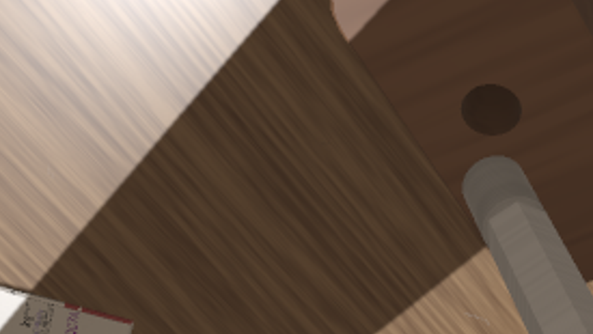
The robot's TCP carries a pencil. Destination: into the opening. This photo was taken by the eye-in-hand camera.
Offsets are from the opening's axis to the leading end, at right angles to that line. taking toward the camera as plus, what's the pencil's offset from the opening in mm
+3.8 mm
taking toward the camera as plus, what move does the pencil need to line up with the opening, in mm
-3.8 mm
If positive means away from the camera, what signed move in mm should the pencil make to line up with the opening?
+3.8 mm
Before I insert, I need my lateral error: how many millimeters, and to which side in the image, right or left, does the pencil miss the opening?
0.9 mm, right
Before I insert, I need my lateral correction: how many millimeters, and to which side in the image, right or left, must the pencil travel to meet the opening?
0.9 mm, left
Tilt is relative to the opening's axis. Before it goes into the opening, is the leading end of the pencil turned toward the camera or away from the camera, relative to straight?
away
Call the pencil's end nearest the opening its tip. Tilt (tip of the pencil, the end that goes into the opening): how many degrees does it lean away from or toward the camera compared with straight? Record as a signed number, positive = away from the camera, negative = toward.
8.9°
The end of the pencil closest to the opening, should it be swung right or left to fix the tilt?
It should be swung right.
